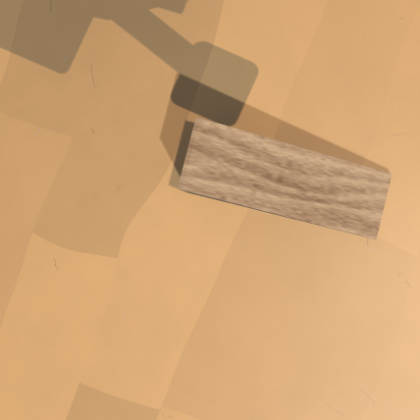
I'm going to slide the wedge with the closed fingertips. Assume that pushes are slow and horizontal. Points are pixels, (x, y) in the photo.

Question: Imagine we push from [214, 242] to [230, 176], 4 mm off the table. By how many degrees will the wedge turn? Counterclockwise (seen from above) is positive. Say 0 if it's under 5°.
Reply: -20
